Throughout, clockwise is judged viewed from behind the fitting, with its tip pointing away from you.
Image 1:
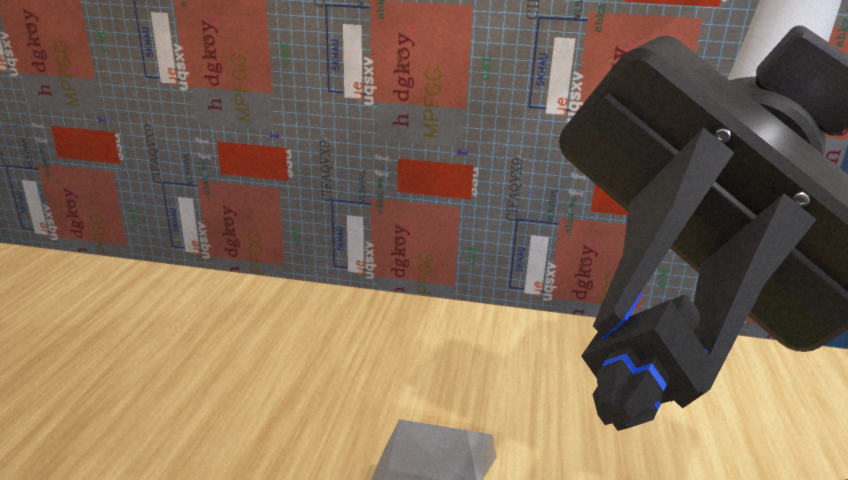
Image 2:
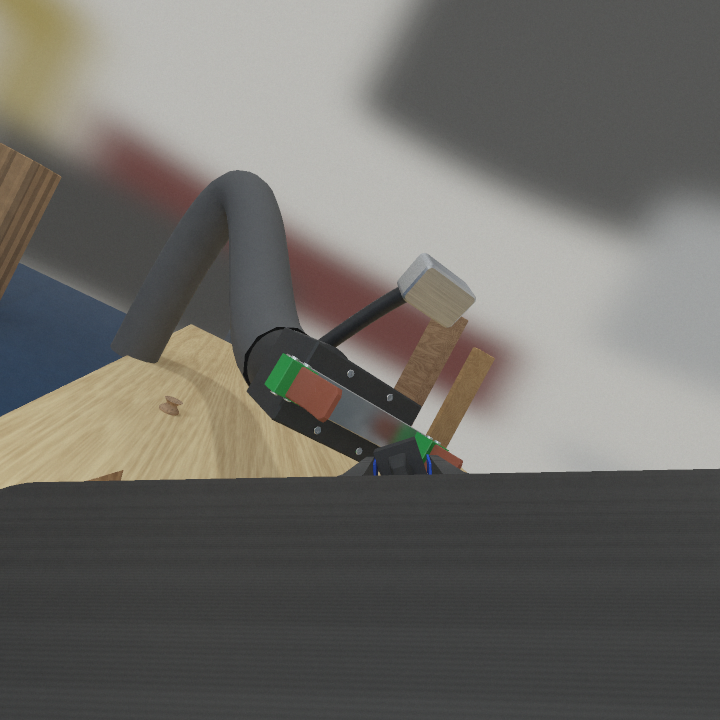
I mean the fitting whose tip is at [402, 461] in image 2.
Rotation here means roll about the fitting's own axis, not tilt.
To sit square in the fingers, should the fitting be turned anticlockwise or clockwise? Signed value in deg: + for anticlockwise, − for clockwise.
-16
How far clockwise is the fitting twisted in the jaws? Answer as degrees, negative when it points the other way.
-16
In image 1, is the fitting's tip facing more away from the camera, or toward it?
Toward
